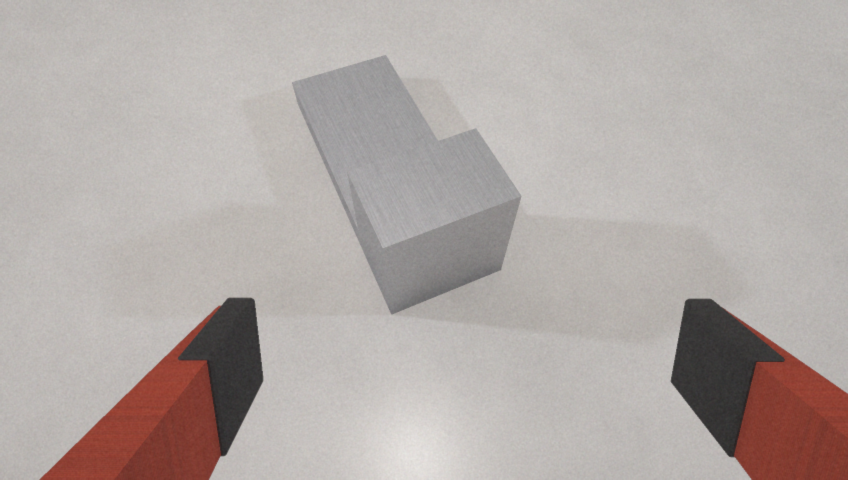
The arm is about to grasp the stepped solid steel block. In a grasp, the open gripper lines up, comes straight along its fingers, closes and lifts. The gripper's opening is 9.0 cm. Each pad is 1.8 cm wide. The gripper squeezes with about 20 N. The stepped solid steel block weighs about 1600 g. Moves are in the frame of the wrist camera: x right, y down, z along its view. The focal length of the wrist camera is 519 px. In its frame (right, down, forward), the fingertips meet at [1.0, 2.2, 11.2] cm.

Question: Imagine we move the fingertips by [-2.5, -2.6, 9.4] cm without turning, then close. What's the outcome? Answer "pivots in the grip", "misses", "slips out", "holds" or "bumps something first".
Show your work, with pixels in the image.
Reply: Open fingertips: [272, 228] and [498, 229]
Their height above the table: 3.8 cm
Way in: a finger hits the stepped solid steel block at [504, 211].
Answer: bumps something first

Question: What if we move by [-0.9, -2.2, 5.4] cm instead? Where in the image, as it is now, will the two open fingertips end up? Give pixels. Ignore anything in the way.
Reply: [286, 240] and [567, 240]

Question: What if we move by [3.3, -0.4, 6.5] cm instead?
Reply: [418, 291] and [682, 291]

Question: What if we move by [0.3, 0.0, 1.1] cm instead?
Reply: [288, 331] and [667, 332]

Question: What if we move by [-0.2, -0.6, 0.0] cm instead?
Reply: [248, 311] and [665, 312]
